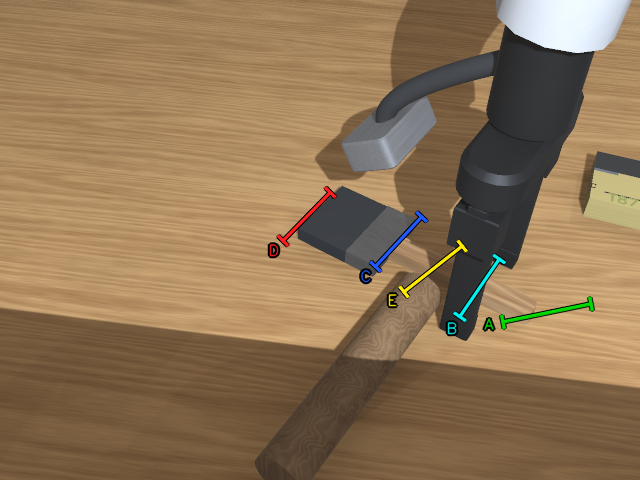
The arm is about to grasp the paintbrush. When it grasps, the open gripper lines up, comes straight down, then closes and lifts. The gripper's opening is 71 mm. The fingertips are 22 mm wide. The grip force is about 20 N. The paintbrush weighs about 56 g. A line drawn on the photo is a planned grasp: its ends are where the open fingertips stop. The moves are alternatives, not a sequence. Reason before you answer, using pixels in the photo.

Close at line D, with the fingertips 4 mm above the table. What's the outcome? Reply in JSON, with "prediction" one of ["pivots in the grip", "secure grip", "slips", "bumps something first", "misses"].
Open fingertips: (283, 240) and (330, 192)
Way in: a finger hits the paintbrush at (342, 185).
Answer: {"prediction": "bumps something first"}

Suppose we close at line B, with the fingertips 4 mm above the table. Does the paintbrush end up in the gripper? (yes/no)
Open fingertips: (459, 316) and (499, 259)
Way in: clear.
The fingers overlap it by 8 mm from their tips.
Width at the pads: 17 mm
Once gripped, the pads press on it head-on.
Weight: about 56 g
Center of mass: (391, 245), 76 mm horizontally from the middle of where it's gripped
The pads can hold that.
Answer: yes
